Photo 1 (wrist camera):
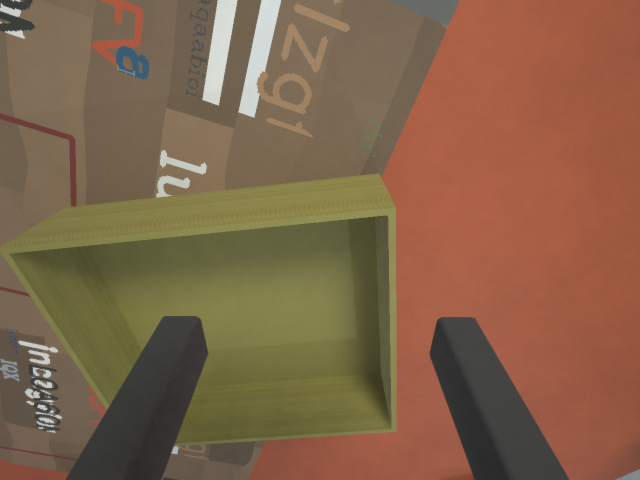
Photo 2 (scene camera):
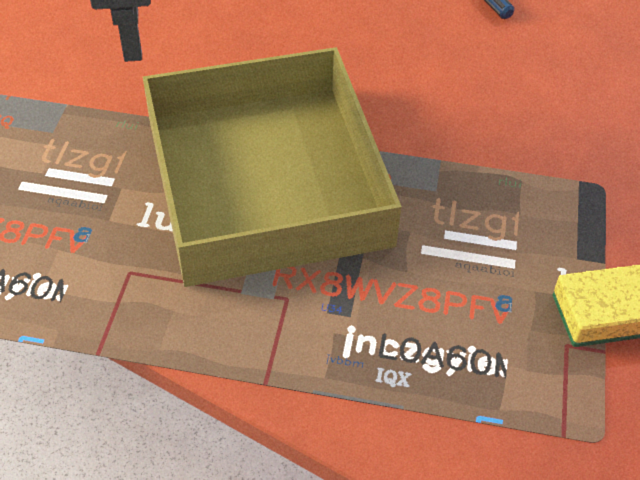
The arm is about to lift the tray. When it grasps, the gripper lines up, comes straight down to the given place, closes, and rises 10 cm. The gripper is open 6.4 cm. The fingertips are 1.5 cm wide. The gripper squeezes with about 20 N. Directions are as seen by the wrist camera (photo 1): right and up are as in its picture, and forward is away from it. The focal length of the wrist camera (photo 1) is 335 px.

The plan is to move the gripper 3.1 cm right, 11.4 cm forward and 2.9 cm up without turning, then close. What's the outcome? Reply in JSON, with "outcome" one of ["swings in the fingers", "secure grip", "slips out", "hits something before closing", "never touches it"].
{"outcome": "secure grip"}
